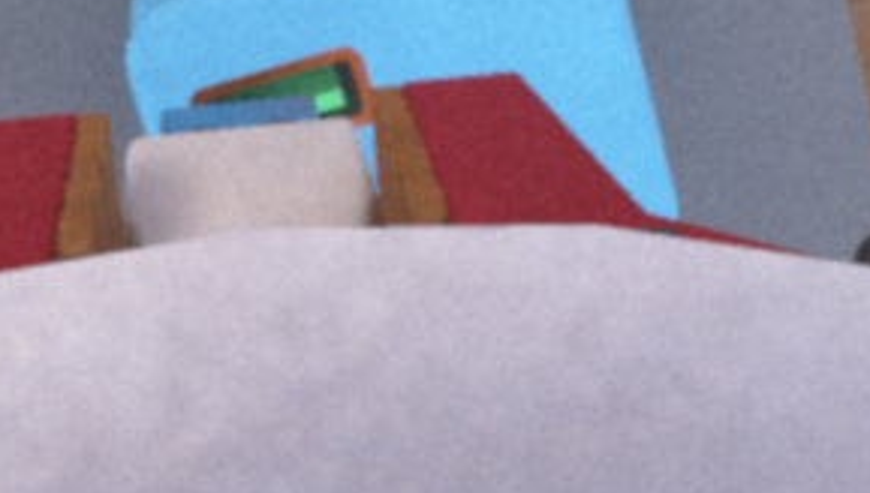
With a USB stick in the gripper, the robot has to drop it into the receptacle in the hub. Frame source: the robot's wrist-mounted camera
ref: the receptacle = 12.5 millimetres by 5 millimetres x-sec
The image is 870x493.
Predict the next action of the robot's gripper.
Twist the USB stick 12 deg anticlockwise, as seen from its tail end. Shift the USB stick 3.6 mm to the right. Then guide it straight in.
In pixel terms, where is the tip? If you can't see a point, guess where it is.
(240, 128)
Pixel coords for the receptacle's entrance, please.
(283, 107)
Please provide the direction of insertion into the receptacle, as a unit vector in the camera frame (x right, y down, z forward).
[0.00, -0.26, 0.97]
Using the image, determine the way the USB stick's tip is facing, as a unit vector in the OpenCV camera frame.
[-0.01, -0.26, 0.96]
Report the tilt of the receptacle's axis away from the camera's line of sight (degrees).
21 deg
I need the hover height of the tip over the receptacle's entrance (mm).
3.7 mm
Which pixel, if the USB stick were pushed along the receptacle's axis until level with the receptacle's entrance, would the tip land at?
(238, 111)
